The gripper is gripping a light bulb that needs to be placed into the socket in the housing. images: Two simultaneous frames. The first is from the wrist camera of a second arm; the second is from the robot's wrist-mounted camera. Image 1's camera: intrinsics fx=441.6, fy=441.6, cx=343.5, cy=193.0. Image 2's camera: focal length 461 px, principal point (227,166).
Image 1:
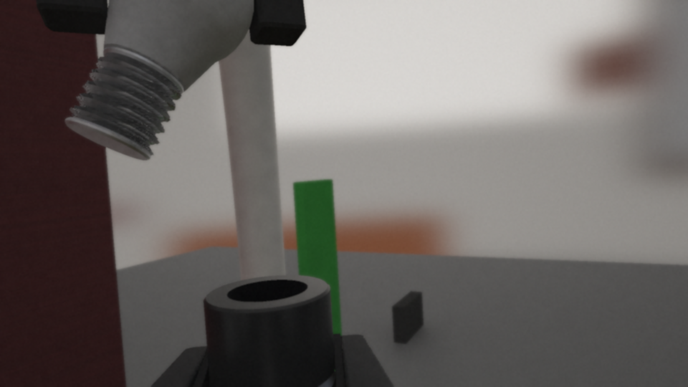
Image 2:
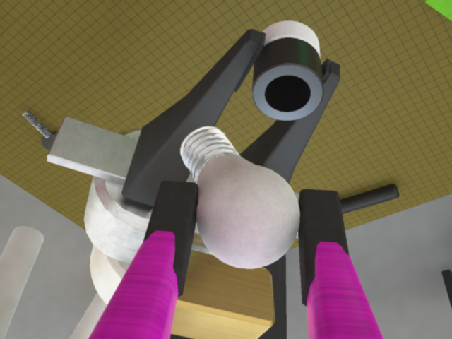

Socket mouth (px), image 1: (268,289)
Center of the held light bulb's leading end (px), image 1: (108,143)
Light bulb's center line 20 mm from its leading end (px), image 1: (169,24)
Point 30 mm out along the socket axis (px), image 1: (254,99)
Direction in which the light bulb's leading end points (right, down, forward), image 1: [-0.34, 0.91, -0.23]
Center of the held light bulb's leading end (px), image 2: (202,145)
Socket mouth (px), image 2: (287,94)
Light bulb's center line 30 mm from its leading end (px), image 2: (258,232)
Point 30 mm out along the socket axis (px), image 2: (288,173)
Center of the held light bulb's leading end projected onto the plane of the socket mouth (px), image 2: (212,85)
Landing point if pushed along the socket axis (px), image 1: (123,311)
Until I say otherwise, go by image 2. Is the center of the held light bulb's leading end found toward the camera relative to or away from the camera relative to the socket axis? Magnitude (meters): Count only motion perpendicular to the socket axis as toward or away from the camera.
Toward, 0.0011 m
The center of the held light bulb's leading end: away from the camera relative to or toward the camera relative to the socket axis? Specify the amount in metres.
Toward, 0.0011 m
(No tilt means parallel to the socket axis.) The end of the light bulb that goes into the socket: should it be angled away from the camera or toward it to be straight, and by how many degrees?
Toward the camera, 7°
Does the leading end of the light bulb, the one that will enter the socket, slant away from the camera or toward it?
away
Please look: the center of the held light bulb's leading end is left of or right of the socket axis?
Left
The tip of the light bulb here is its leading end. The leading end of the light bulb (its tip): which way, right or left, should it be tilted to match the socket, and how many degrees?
Right, 28°
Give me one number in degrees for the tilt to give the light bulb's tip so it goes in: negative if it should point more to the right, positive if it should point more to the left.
-28°
